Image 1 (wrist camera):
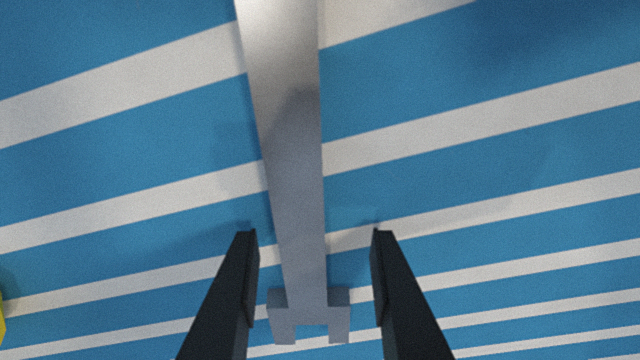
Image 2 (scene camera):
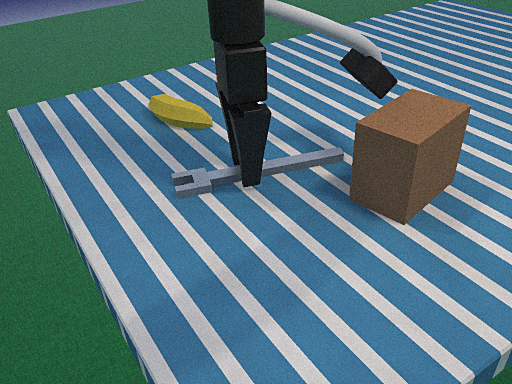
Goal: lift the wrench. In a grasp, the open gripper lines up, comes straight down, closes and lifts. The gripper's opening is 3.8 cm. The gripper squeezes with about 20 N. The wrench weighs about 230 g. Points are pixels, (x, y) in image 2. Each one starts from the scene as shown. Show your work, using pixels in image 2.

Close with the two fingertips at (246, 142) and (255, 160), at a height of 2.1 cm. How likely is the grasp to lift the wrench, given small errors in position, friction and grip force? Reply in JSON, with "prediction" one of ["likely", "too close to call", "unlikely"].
Way in: clear.
Between the pads: nothing. They close 1.2 cm short of it.
Answer: {"prediction": "unlikely"}

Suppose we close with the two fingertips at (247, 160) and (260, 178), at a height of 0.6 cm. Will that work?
Way in: clear.
The fingers overlap it by 0.3 cm from their tips.
Width at the pads: 1.6 cm
Once gripped, the pads press on it head-on.
Weight: about 230 g
Center of mass: (253, 170), 0.0 cm horizontally from the middle of where it's gripped
The pads can hold that.
Answer: Yes.

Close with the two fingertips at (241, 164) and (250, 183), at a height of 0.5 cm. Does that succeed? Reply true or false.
Way in: clear.
The fingers overlap it by 0.4 cm from their tips.
Width at the pads: 1.5 cm
Once gripped, the pads press on it head-on.
Weight: about 230 g
Center of mass: (253, 170), 0.9 cm horizontally from the middle of where it's gripped
The pads can hold that.
Answer: true
